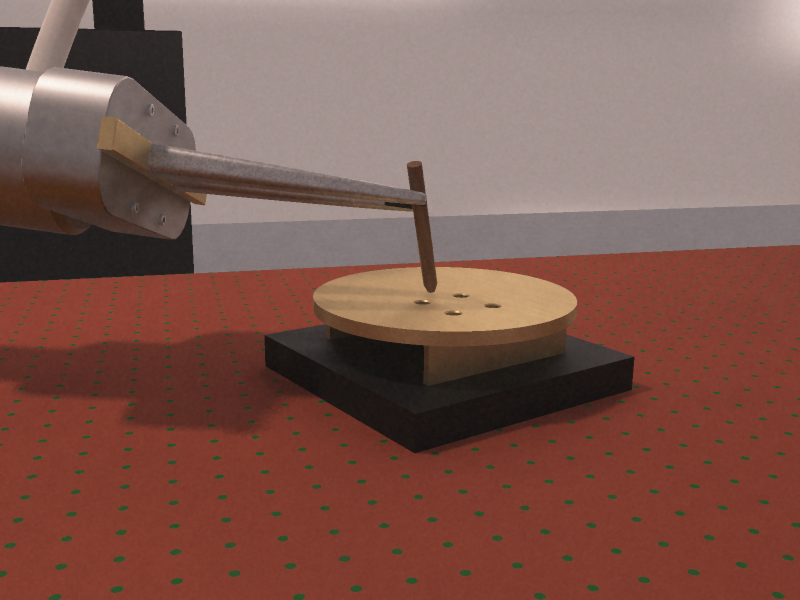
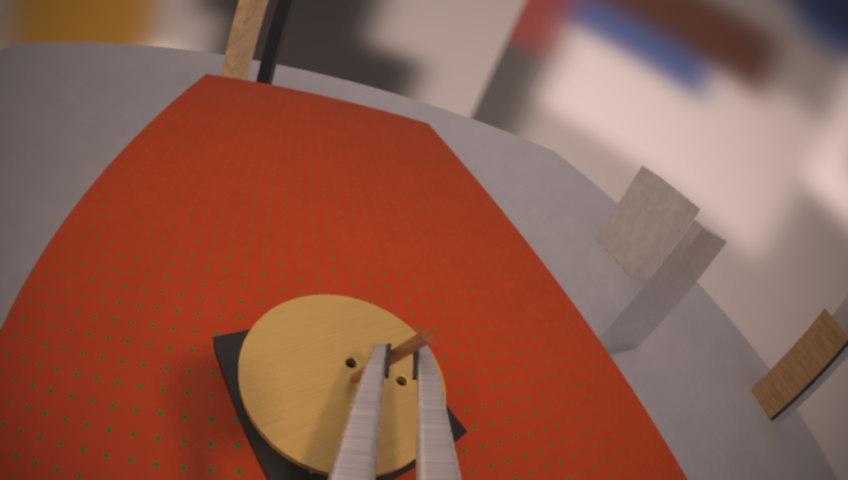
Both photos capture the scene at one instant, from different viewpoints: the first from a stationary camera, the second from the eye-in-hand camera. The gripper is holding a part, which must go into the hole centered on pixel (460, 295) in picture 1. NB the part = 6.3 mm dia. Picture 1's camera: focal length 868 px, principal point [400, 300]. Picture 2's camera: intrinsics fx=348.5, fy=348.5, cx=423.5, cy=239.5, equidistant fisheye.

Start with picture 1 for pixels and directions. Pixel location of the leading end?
[431, 290]
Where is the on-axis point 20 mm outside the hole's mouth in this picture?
[462, 251]
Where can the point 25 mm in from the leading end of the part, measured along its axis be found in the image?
[424, 241]
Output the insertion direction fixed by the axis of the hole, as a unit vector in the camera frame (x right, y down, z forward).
[-0.01, 0.97, 0.25]
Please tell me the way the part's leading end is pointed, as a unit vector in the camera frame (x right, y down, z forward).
[0.13, 0.84, 0.53]
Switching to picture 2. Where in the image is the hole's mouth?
[351, 362]
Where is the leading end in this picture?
[352, 380]
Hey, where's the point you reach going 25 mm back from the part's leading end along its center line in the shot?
[378, 365]
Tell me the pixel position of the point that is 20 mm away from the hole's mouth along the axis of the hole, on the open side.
[360, 341]
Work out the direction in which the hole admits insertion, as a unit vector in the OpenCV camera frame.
[-0.37, 0.78, 0.51]
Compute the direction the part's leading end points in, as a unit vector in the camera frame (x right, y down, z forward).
[-0.64, 0.57, 0.52]
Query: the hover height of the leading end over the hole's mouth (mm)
2
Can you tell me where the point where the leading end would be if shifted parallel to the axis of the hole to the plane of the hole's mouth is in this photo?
[351, 382]
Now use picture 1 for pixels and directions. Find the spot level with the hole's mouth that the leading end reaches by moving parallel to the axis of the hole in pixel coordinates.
[431, 295]
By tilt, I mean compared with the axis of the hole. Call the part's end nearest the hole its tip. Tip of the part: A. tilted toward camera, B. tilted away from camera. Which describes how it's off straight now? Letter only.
B
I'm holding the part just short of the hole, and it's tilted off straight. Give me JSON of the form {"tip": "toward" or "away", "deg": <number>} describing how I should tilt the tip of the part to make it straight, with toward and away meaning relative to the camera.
{"tip": "toward", "deg": 19}
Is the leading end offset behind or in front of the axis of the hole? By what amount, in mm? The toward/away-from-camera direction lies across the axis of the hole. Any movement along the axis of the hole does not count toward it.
2 mm in front
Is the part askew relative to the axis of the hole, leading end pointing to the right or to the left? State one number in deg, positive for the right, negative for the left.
7
